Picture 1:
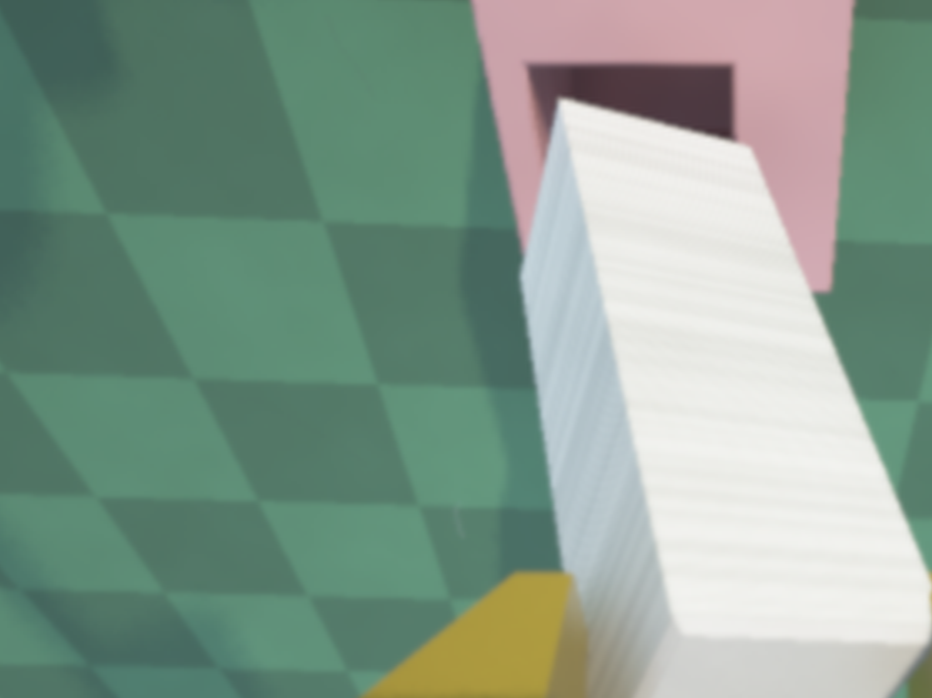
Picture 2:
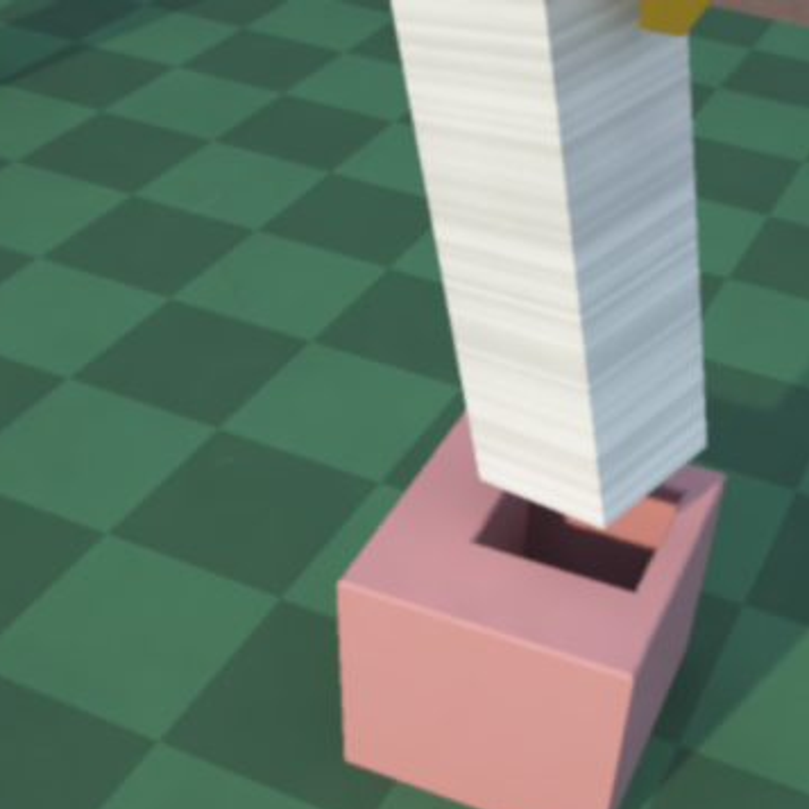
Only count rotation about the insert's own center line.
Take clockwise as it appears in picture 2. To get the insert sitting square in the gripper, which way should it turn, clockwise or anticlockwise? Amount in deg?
Anticlockwise, 21°
